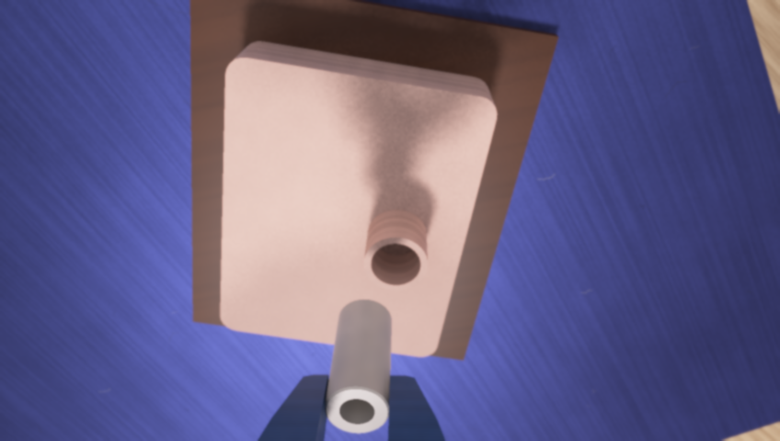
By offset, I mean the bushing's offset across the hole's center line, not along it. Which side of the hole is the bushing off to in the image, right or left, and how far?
Left, 5.8 mm

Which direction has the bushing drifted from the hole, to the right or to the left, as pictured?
It has drifted to the left.

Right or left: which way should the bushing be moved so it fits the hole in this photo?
right

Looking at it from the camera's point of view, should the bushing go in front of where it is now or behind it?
front
